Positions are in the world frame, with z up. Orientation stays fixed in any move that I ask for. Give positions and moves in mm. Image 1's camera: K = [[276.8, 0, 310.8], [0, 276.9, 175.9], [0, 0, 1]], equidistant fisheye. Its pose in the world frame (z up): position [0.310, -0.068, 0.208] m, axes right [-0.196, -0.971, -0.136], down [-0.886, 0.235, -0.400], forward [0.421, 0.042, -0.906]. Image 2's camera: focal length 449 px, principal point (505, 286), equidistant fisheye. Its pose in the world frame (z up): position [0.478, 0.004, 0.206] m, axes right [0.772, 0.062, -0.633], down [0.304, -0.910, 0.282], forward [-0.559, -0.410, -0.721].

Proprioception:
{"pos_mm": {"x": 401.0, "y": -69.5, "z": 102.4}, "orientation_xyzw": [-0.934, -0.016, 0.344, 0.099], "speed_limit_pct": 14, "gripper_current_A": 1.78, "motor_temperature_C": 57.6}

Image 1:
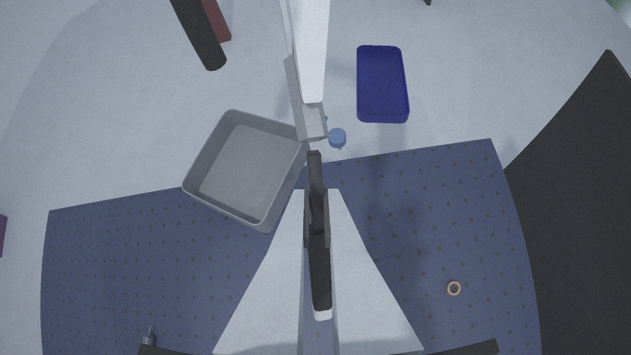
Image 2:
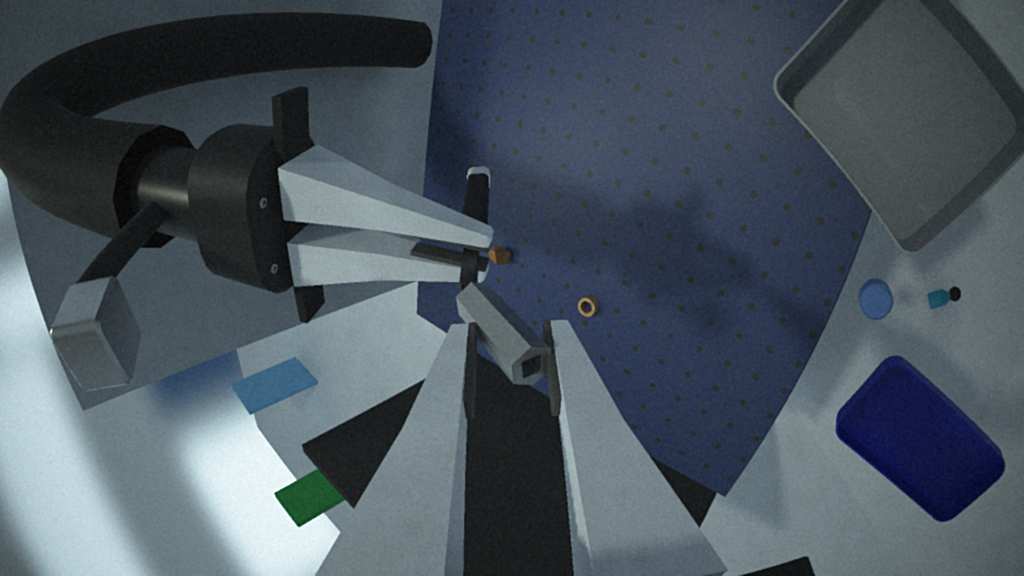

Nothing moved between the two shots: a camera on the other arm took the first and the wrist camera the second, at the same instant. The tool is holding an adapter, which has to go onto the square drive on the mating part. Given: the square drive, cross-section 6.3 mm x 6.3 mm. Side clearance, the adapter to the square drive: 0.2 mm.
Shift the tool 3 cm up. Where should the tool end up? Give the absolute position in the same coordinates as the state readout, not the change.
{"x": 401.0, "y": -69.5, "z": 132.4}
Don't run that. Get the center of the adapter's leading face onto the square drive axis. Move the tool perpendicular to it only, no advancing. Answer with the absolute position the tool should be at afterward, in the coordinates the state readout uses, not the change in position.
{"x": 399.3, "y": -68.7, "z": 104.0}
